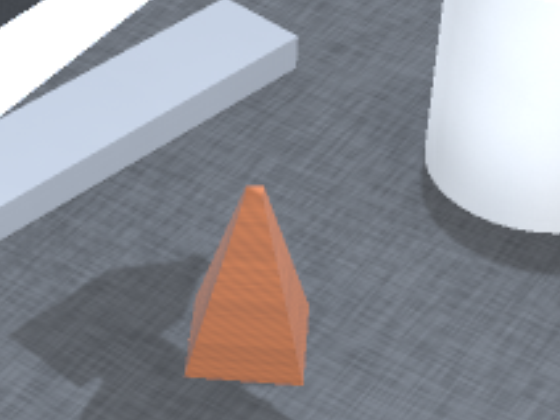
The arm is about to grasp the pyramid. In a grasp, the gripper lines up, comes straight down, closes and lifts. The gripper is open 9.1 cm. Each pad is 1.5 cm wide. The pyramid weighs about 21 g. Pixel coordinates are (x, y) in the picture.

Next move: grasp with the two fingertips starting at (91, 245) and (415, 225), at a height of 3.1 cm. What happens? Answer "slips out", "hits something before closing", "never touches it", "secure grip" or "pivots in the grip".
secure grip
